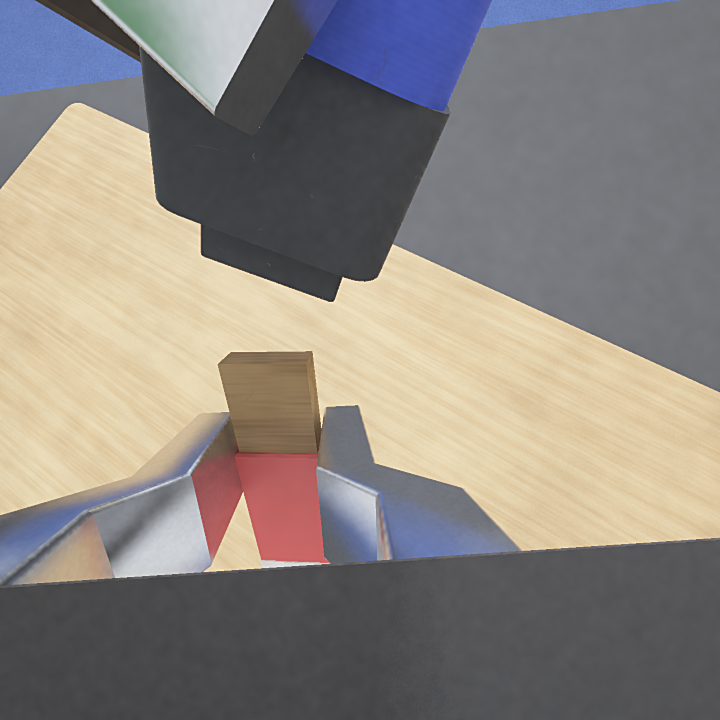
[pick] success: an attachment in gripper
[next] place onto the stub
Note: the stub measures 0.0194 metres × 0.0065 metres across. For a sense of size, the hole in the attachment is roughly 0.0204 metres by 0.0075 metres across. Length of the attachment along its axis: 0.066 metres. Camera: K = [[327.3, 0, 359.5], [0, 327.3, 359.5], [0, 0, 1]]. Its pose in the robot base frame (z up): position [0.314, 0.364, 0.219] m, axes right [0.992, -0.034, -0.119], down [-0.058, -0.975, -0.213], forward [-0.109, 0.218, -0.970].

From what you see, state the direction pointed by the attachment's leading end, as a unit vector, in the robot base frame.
[-0.43, -0.47, -0.77]
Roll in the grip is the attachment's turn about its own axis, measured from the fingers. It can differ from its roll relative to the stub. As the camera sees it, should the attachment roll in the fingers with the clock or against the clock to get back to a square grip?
with the clock
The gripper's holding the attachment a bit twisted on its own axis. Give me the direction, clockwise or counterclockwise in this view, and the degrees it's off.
Counterclockwise, 4°
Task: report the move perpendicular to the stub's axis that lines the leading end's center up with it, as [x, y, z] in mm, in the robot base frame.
[-4.0, -3.3, 4.7]
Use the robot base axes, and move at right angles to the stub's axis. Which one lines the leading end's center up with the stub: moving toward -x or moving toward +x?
-x
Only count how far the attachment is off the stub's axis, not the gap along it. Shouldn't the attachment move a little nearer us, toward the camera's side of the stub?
Yes
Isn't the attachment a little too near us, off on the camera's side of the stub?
No
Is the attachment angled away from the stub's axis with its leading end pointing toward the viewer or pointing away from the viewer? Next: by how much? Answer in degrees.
28° away
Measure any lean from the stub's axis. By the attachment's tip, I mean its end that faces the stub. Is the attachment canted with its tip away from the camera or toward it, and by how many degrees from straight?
Tip away from the camera, 28°
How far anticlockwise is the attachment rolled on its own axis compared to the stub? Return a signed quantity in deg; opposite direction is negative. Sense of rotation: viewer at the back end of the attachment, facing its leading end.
0
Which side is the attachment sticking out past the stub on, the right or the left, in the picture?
right
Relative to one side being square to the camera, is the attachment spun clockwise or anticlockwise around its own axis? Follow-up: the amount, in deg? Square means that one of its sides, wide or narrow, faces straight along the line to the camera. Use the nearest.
12° clockwise
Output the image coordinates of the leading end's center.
(278, 263)
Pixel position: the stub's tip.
(266, 357)
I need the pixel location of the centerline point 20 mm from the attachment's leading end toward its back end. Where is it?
(296, 163)
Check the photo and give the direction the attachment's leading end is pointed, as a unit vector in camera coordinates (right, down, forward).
[-0.32, 0.64, 0.69]
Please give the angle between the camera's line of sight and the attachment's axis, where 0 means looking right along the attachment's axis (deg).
57
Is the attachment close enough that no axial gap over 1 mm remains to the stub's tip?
no
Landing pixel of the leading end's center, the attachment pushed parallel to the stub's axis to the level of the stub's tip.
(291, 347)
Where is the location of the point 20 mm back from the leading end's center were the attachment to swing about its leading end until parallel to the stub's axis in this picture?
(262, 152)
